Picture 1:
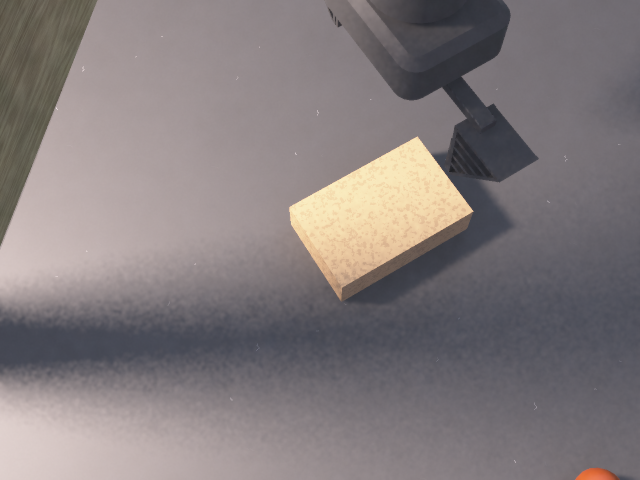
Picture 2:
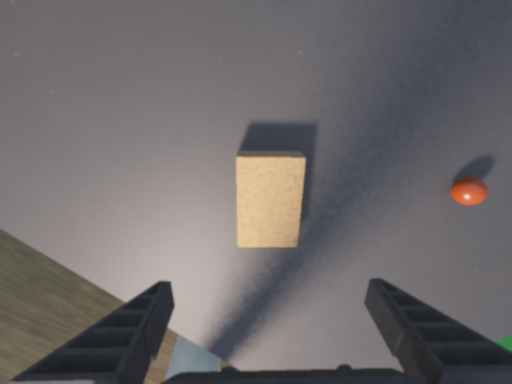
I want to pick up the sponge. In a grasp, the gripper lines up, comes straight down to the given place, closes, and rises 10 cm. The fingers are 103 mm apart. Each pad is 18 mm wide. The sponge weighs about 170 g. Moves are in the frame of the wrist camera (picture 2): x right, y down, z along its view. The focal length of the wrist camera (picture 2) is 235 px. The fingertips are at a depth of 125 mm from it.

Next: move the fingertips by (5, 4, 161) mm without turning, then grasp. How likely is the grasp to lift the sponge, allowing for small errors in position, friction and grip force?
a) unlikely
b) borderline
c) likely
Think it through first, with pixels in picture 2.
Open fingertips: (224, 239) and (308, 238)
Their height above the table: 11 mm
Way in: clear.
The fingers overlap it by 18 mm from their tips.
Width at the pads: 67 mm
Once gripped, the pads press on it head-on.
Weight: about 170 g
Center of mass: (268, 200), 51 mm horizontally from the middle of where it's gripped
The pads can hold that.
Answer: c

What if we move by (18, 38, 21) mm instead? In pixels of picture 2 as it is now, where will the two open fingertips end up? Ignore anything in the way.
(215, 339) and (379, 336)

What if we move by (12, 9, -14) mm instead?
(187, 324) and (404, 321)
